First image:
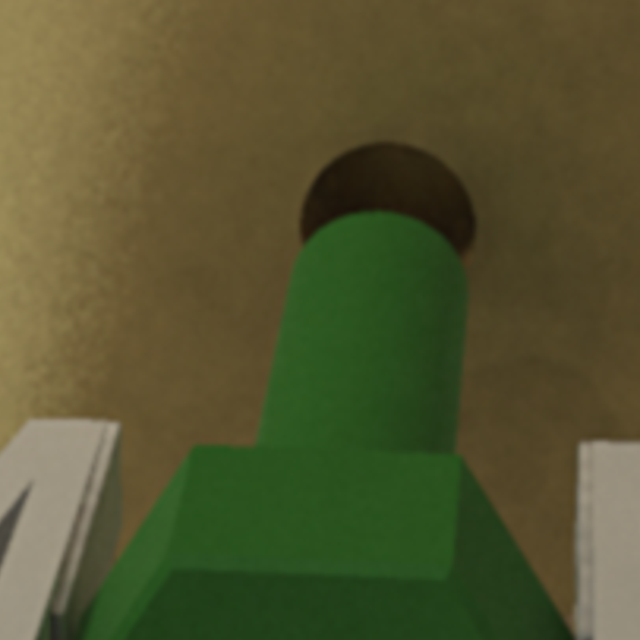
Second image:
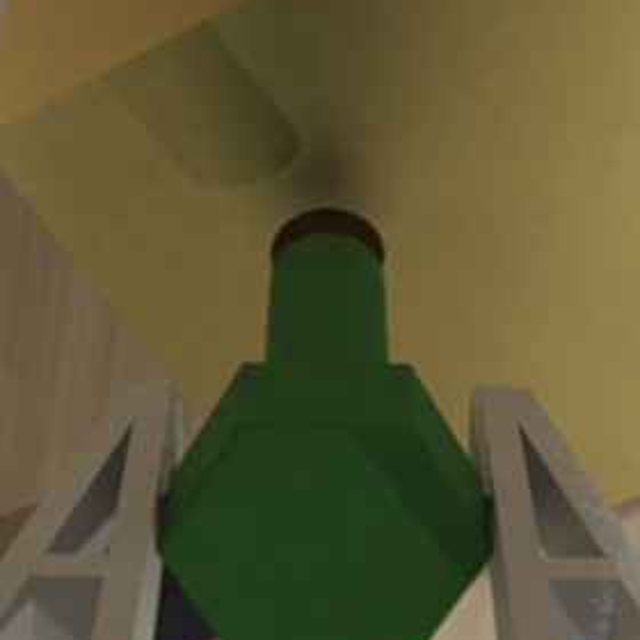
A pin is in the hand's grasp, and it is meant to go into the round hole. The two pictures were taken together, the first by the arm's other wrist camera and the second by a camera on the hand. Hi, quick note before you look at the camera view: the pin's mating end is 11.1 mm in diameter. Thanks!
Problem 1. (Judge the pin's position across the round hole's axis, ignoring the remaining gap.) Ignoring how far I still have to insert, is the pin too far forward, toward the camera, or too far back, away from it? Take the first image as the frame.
It's too far back.

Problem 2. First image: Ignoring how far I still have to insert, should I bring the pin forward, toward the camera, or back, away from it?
I should bring it forward.

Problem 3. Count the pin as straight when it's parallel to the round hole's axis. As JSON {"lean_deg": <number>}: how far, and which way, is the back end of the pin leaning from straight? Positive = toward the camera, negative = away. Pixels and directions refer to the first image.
{"lean_deg": -10}

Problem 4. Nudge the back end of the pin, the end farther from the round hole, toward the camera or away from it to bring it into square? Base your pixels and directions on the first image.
Toward the camera

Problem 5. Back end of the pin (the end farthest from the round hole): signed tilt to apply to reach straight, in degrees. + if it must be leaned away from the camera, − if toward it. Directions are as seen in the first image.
-10°

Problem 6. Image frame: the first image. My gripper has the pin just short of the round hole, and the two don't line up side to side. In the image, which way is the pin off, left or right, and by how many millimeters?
Right, 0.7 mm

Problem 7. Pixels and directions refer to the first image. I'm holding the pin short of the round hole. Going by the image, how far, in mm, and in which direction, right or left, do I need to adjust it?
0.7 mm, left

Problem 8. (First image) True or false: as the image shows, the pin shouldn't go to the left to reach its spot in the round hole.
False

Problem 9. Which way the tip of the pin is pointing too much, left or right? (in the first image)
It points too much to the left.

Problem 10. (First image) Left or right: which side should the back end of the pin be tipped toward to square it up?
Left

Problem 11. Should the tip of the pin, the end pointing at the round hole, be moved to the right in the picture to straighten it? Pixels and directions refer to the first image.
Yes
